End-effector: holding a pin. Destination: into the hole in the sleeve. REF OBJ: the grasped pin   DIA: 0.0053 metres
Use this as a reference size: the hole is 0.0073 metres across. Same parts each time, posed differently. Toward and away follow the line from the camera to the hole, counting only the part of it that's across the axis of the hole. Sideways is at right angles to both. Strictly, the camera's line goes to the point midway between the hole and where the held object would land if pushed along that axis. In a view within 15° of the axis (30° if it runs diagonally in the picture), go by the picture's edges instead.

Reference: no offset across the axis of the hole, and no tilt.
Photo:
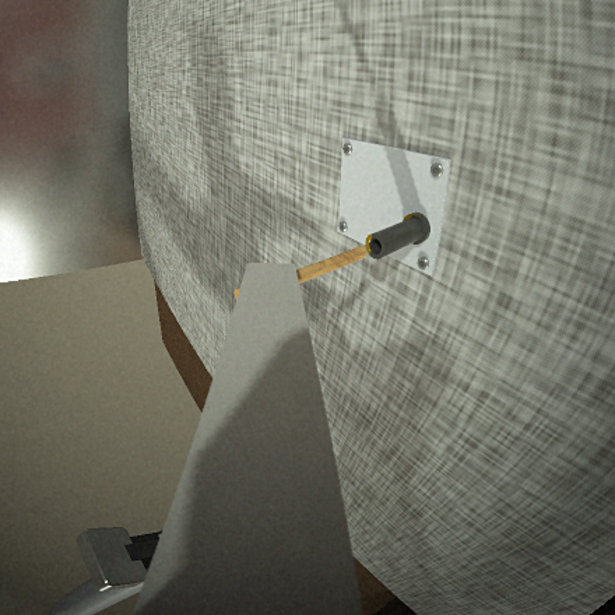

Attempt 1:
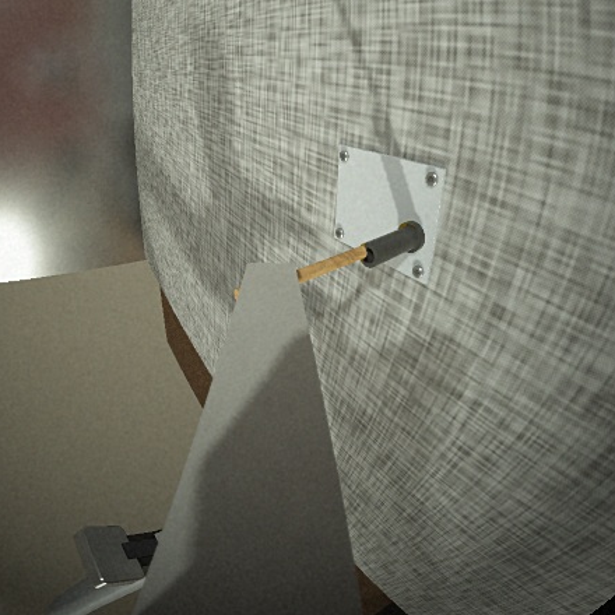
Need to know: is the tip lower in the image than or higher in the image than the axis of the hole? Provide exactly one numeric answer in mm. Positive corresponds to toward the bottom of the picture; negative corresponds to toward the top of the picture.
-2

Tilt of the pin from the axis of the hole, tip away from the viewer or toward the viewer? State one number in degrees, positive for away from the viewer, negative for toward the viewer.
0.7

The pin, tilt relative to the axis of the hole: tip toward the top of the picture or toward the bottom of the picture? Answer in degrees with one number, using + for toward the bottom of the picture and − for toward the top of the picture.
-0.6

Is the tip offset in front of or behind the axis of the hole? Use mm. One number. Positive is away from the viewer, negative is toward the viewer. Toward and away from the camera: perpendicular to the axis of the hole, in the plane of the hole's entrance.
-3

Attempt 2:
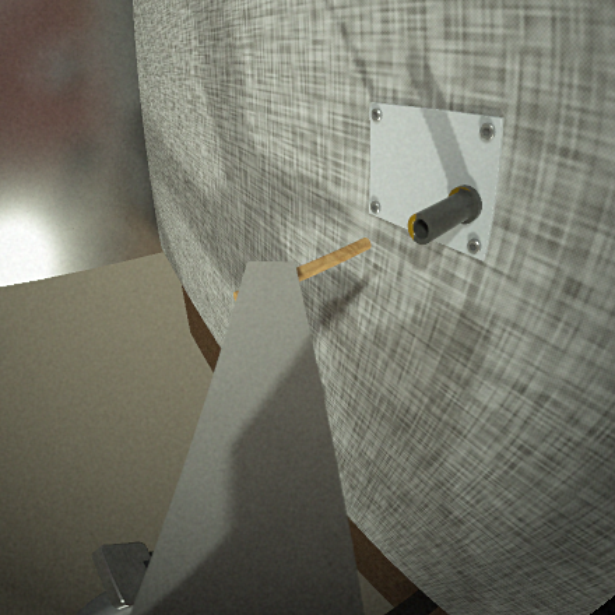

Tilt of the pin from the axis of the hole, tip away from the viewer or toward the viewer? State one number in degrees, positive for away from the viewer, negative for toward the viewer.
-2.2

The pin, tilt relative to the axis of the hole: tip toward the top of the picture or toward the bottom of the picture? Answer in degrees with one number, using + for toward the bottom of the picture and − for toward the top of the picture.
-1.4

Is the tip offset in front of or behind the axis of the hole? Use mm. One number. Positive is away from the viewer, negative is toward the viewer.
29

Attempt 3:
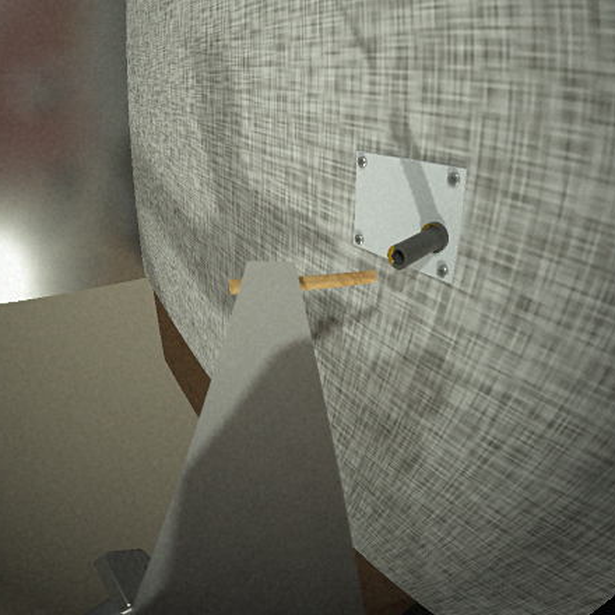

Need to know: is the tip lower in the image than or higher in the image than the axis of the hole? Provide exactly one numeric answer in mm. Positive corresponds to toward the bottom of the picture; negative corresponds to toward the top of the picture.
3

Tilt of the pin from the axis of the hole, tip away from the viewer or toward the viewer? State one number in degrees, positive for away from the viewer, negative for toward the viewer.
-5.2

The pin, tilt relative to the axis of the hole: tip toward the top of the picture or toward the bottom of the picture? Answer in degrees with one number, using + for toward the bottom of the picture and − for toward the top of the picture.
16.1

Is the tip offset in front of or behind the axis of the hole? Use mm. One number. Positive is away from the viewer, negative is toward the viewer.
0

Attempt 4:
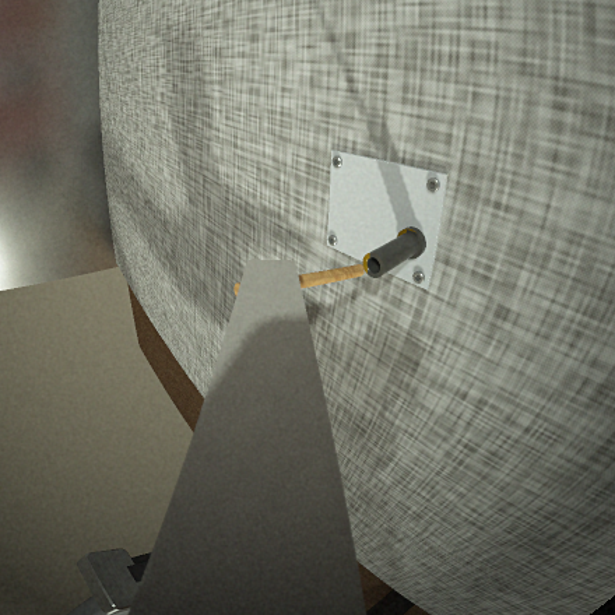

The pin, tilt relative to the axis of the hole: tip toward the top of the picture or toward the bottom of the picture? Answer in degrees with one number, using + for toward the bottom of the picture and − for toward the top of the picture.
11.6

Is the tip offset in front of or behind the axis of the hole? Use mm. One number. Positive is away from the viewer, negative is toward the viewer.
5

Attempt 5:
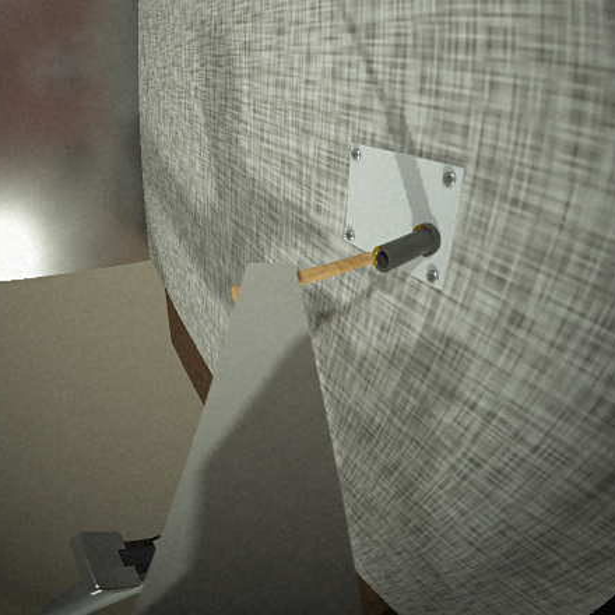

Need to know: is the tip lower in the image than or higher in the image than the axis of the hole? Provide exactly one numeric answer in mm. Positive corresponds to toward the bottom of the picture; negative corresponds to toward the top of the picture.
-2

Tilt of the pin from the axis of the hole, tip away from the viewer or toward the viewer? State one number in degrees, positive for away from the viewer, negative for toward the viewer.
-3.8

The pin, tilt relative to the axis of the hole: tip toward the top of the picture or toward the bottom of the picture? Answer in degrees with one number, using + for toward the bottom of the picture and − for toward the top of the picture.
3.3

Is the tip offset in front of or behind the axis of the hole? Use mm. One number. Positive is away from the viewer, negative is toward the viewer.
3

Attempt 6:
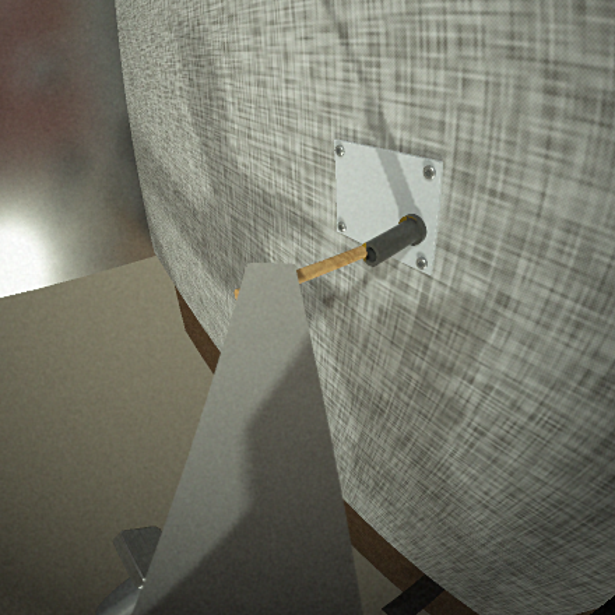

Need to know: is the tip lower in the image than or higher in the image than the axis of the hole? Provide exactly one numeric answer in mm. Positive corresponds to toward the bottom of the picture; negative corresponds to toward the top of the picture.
-3

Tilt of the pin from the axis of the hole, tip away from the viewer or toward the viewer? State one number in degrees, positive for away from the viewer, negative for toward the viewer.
4.0

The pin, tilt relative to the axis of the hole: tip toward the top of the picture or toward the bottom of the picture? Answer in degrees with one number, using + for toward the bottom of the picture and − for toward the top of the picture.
4.5

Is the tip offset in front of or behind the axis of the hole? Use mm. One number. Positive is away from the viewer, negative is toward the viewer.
-4

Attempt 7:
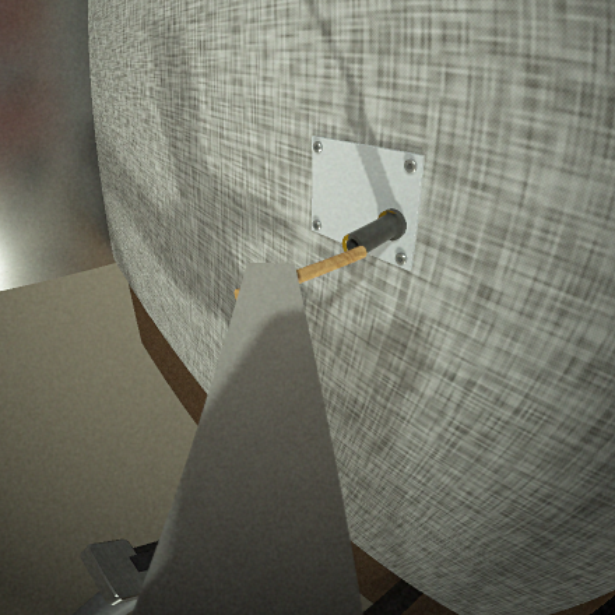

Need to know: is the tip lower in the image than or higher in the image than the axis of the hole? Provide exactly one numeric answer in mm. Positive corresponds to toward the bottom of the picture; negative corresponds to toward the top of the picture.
4

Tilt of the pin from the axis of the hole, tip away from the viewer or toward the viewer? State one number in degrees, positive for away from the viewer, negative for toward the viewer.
-3.0

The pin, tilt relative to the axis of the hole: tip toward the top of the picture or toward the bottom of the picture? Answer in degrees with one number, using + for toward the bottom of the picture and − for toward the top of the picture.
5.5

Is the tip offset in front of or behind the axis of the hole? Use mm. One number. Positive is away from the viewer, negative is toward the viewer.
-4
